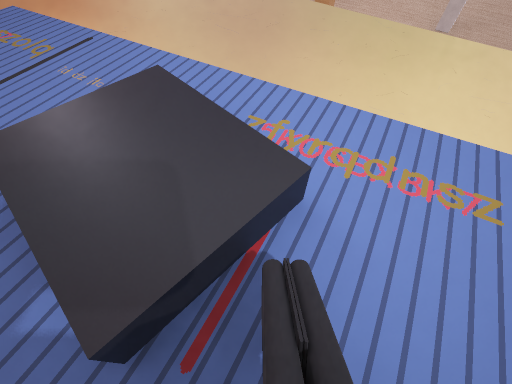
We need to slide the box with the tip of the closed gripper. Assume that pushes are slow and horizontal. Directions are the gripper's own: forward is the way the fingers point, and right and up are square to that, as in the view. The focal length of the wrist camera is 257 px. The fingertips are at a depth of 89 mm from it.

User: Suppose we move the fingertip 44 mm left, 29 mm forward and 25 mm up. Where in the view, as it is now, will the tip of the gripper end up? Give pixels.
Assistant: (178, 193)

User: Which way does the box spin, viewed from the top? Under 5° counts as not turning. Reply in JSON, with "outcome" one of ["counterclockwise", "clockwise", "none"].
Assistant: {"outcome": "none"}

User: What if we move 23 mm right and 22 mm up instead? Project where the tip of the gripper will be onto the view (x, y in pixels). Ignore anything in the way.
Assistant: (359, 227)
